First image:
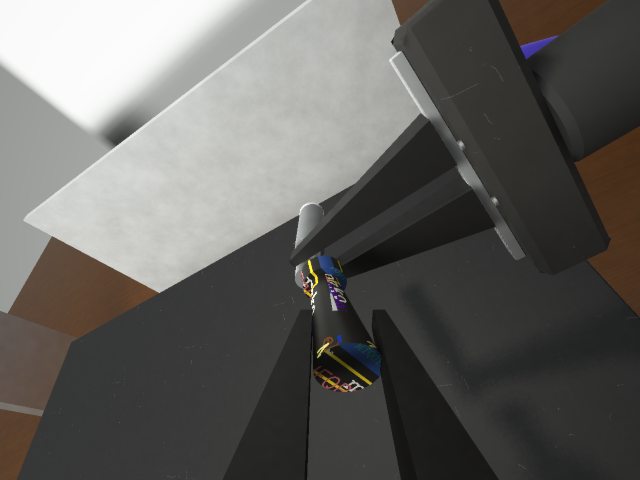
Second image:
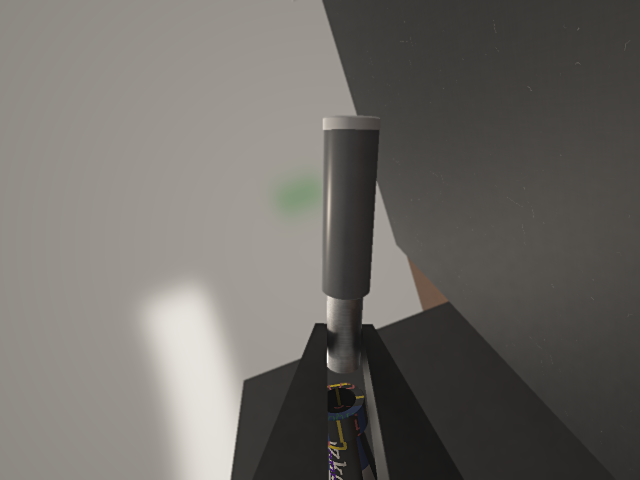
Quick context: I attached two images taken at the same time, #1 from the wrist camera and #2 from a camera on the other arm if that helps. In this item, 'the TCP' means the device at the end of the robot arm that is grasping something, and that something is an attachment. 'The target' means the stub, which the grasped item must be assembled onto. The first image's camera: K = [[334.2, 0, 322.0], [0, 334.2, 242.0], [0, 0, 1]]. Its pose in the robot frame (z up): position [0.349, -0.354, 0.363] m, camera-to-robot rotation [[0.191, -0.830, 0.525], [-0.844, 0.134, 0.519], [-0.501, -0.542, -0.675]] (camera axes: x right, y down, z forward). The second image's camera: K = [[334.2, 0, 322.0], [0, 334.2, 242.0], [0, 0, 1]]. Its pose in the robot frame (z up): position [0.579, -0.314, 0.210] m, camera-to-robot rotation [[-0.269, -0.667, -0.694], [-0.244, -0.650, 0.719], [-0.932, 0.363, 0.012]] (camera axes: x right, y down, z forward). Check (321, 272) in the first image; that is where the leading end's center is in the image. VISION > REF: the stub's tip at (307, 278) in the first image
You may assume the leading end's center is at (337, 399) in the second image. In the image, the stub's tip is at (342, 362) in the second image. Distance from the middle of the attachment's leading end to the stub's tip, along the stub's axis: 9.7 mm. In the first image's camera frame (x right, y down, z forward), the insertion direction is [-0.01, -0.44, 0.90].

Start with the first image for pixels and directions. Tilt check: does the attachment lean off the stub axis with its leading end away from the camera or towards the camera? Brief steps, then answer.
Leading end at (321, 272)
50 mm back along its center line: (341, 342)
If it were straight, that would be at (322, 335)
The difference has a component of 8.4 px away from the camera
At about 1.82 px/mm, that's 8.4 / 1.82 = 4.6 mm
Its rear end leans asin(4.6 / 50) = 5° that way, so its leading end points towards the camera
Answer: Towards

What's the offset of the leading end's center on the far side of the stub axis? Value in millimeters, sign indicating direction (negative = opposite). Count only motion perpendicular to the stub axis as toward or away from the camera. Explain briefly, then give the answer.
The first image: leading end at (321, 272), stub at (307, 278)
The second image: leading end at (337, 399), stub at (342, 362)
Let g be the gap along the axis, d the offset away from the first image's camera, and s the offset to the right in the first image
s ≈ 7.8 mm
In the first image it looks -3.6 mm out along the axis: 0.54 g + 0.84 d - 0.03 s = -3.6
In the second image it looks 15.3 mm out along the axis: 0.8 g - 0.42 d + 0.42 s = 15.3
Solving: g = 9.7 mm, d = -10.2 mm
Answer: -10.2

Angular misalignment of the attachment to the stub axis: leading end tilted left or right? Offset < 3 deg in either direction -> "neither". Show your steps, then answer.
Leading end at (321, 272)
50 mm back along its center line: (341, 342)
If it were straight, that would be at (322, 335)
The difference has a component of 20.3 px right
At about 2.36 px/mm, that's 20.3 / 2.36 = 8.6 mm
Its rear end leans asin(8.6 / 50) = 10° that way, so its leading end points left
Answer: Left
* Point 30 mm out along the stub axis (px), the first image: (305, 310)
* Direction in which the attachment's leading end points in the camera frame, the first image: [-0.17, -0.52, 0.84]
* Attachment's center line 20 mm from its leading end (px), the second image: (344, 438)
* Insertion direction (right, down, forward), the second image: [0.01, -0.96, -0.29]
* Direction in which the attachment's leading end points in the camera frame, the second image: [-0.17, -0.96, -0.22]
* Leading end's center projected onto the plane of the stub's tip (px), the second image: (338, 381)
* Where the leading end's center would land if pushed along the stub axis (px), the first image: (321, 264)
